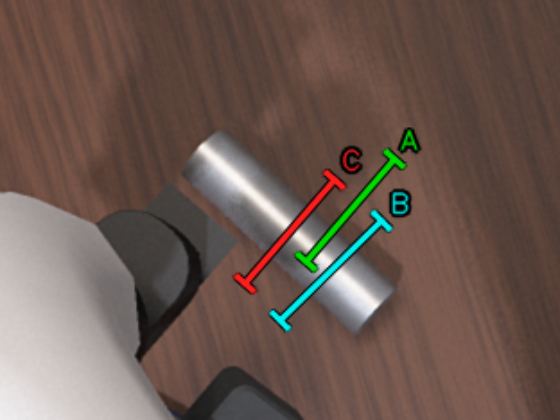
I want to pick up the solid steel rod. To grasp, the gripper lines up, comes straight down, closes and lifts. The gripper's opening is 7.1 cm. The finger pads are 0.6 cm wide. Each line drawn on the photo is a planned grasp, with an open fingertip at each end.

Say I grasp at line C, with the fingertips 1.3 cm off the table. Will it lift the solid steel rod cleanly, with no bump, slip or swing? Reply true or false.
true
